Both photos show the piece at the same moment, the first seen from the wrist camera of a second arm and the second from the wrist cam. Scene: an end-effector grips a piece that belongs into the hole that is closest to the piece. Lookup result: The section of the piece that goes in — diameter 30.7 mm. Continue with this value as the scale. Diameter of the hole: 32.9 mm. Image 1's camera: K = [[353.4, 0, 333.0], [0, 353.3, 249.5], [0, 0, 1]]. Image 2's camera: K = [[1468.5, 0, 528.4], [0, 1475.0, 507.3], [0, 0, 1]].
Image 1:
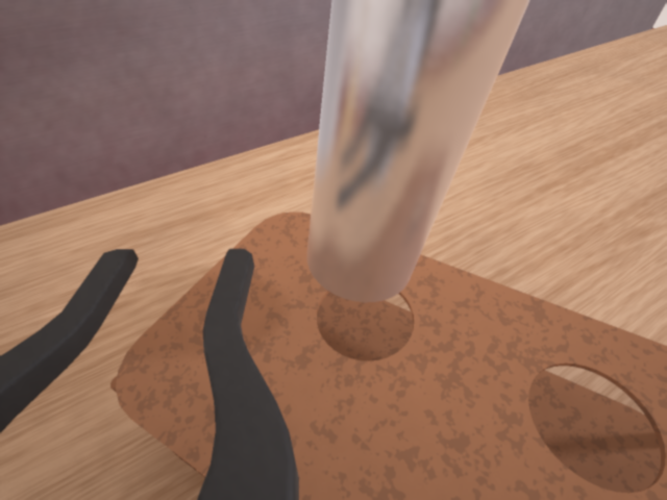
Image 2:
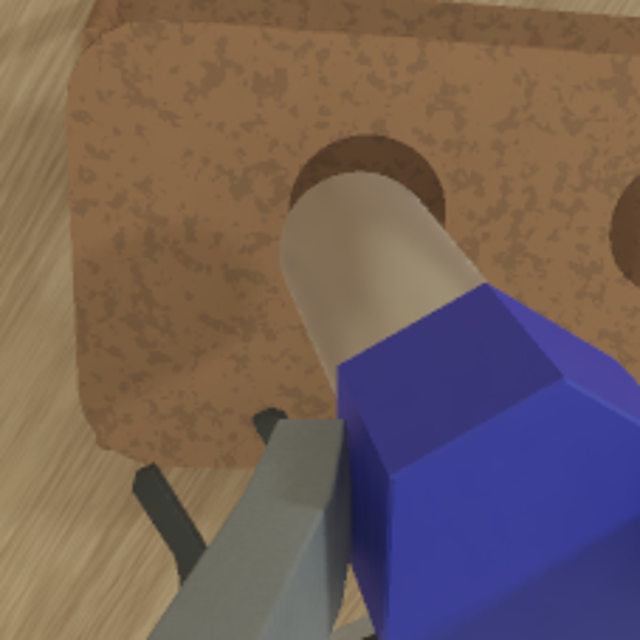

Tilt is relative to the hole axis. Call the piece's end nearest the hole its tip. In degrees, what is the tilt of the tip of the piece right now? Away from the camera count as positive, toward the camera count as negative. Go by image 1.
-2°
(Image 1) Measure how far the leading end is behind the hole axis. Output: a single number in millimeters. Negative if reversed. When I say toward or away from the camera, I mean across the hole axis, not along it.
2.2
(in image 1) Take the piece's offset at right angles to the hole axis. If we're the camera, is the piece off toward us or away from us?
away from us
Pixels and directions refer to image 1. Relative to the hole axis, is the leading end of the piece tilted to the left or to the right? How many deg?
7 deg left
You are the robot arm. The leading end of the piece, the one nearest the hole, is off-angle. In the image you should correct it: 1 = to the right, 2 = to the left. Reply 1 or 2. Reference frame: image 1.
1
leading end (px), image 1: [359, 259]
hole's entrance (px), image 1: [364, 315]
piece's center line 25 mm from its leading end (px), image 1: [377, 188]
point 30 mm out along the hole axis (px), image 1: [370, 255]
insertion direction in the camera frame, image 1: [0.01, 0.69, 0.73]
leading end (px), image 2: [358, 250]
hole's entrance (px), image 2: [368, 212]
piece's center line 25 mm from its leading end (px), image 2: [382, 289]
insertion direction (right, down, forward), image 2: [-0.16, -0.50, 0.85]
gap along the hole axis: 25.7 mm
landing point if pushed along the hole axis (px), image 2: [350, 207]
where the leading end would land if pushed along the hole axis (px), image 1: [356, 309]
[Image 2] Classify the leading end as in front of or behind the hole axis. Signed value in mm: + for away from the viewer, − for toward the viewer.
-1.7
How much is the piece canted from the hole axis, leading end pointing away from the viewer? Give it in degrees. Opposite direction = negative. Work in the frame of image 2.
3
